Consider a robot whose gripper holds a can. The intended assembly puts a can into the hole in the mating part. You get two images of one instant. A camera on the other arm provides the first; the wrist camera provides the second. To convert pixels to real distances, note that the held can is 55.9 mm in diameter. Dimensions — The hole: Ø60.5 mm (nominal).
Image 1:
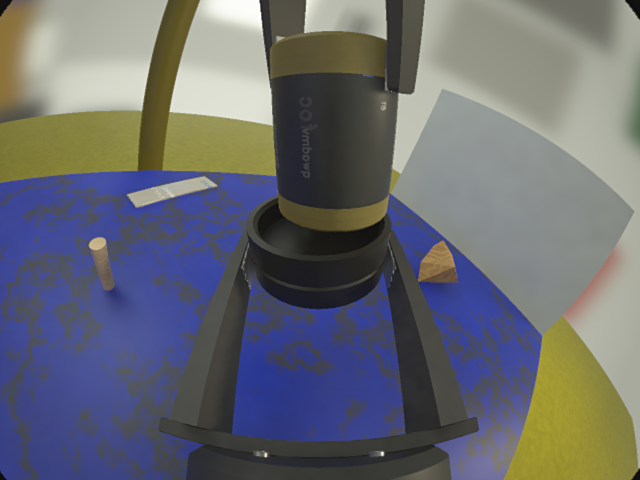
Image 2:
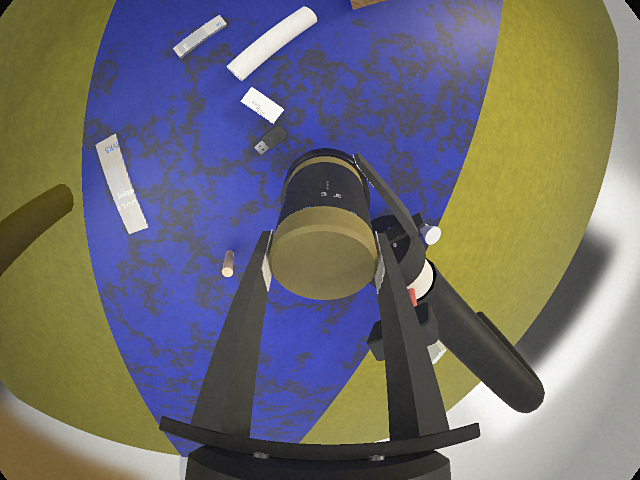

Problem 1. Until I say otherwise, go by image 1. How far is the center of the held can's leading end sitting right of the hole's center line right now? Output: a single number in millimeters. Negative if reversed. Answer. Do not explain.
7.1
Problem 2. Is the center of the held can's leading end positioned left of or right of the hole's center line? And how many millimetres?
right, 7.1 mm
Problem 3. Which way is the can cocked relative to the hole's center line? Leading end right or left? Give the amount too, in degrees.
0°
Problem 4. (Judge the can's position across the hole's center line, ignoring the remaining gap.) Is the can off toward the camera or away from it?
away
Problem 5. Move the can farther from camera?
No
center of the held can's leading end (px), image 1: (333, 206)
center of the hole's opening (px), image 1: (318, 215)
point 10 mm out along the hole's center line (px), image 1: (318, 196)
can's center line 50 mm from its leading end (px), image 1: (334, 108)
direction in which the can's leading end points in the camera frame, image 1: [0.00, 0.82, 0.57]
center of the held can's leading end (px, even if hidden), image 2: (325, 189)
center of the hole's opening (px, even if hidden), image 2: (325, 202)
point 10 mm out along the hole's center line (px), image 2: (325, 210)
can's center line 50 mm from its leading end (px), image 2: (324, 231)
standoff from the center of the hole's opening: 0.3 mm
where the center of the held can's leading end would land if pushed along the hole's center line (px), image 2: (325, 189)
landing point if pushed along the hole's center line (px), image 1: (333, 206)
